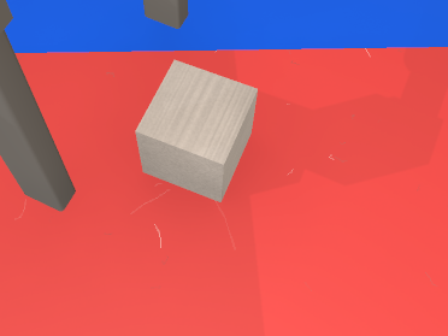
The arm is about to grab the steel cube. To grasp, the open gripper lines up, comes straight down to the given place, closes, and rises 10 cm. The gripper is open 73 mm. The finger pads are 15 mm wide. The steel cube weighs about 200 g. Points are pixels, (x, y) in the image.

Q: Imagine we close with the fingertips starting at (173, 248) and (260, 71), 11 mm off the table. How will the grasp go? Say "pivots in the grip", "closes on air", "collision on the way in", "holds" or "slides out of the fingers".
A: holds
